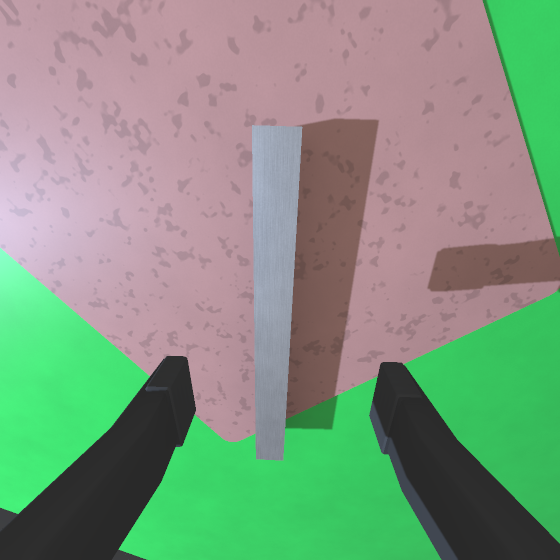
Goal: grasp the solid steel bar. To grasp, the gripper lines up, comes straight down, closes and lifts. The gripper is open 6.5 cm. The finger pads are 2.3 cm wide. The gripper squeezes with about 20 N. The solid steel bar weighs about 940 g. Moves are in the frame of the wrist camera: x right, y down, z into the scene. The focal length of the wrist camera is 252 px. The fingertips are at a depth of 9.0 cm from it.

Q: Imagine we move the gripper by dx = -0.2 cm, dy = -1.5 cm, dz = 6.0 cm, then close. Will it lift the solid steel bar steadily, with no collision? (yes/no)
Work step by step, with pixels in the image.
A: Open fingertips: (223, 318) and (332, 321)
Their height above the table: 2.0 cm
Way in: clear.
The fingers overlap it by 0.5 cm from their tips.
Width at the pads: 2.1 cm
Once gripped, the pads press on it head-on.
Weight: about 940 g
Center of mass: (273, 330), 1.3 cm horizontally from the middle of where it's gripped
The pads can hold that.
Answer: yes

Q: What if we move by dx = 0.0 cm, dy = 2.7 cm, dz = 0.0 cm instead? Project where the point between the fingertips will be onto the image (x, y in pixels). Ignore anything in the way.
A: (282, 461)

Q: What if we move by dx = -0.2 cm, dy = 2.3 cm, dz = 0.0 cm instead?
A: (277, 451)
